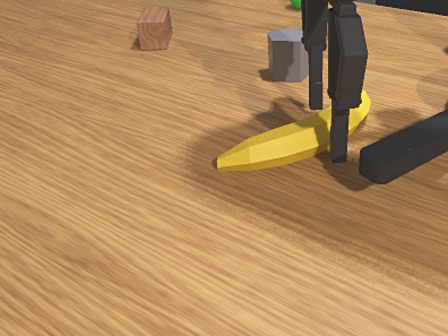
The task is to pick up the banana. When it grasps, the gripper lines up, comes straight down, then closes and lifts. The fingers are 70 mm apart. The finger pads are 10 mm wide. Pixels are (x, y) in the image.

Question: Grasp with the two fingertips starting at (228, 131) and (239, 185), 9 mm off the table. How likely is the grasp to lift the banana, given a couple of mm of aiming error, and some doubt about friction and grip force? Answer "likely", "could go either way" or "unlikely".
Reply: could go either way
